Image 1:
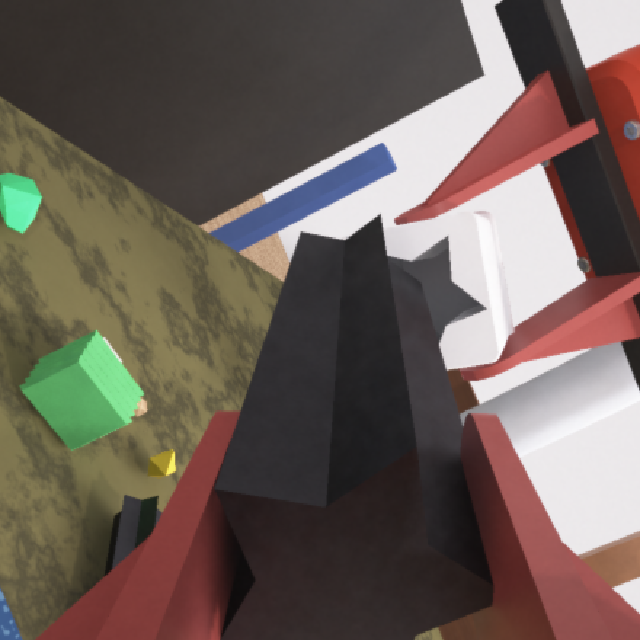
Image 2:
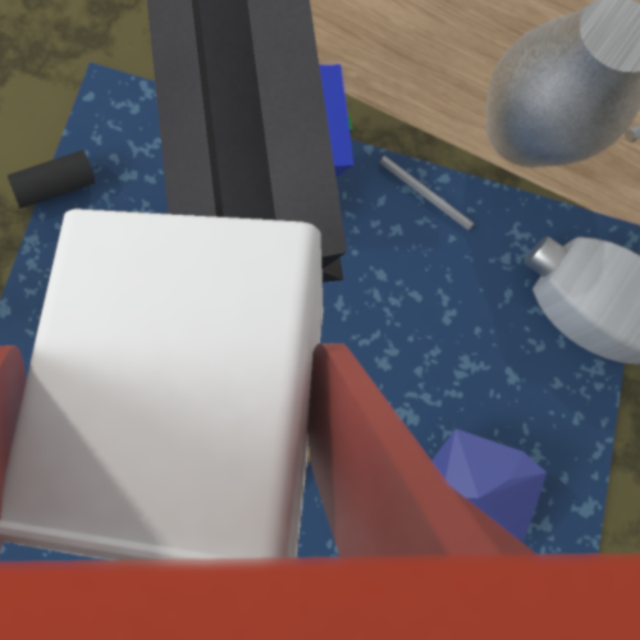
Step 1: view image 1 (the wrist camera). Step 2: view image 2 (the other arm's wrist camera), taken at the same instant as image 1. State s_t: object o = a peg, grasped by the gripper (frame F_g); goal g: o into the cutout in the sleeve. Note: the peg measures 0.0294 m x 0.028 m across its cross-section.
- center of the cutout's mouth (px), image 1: (418, 299)
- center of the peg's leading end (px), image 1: (353, 276)
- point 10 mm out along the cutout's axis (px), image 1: (411, 302)
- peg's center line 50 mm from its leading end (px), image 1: (352, 343)
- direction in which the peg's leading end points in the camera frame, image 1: [-0.03, -0.37, 0.93]
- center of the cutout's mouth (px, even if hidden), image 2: (205, 266)
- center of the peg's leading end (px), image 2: (268, 278)
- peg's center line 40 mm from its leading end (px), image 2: (240, 57)
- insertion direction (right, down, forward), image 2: [-0.16, 0.94, -0.31]
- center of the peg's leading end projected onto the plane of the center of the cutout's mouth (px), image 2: (264, 302)
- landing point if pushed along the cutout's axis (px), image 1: (357, 275)
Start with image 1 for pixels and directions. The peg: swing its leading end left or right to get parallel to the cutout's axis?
right
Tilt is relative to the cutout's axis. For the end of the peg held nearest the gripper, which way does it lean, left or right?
right
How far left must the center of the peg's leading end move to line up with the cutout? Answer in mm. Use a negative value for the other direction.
-14.2
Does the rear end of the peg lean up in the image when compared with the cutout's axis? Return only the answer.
no
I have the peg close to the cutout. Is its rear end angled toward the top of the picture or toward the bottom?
Bottom
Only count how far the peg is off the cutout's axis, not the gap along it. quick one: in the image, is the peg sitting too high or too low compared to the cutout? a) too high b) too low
a
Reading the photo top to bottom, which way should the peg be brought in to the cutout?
Toward the bottom
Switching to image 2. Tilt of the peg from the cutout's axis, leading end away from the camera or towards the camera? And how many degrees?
away, 8°
